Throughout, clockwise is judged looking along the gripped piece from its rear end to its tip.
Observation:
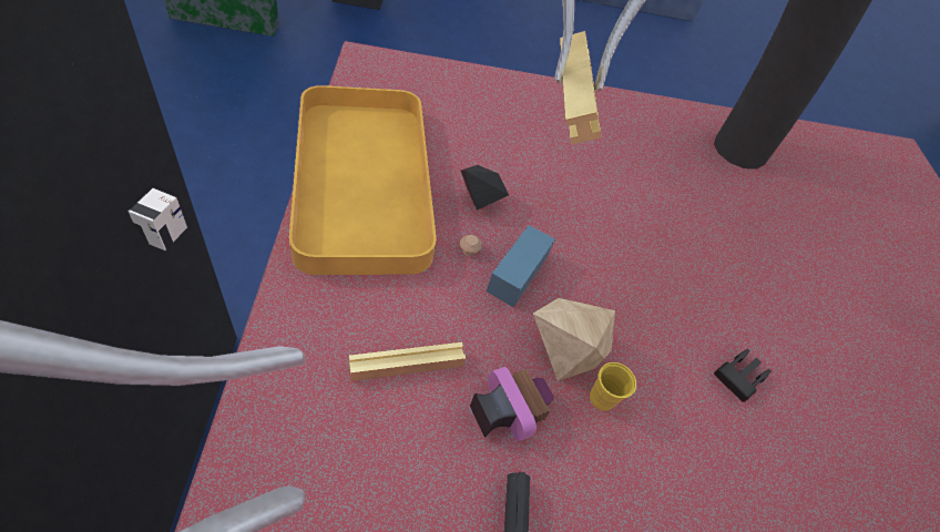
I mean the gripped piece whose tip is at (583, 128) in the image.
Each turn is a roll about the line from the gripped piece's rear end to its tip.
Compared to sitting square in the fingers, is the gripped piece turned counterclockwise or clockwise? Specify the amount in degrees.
28 deg clockwise
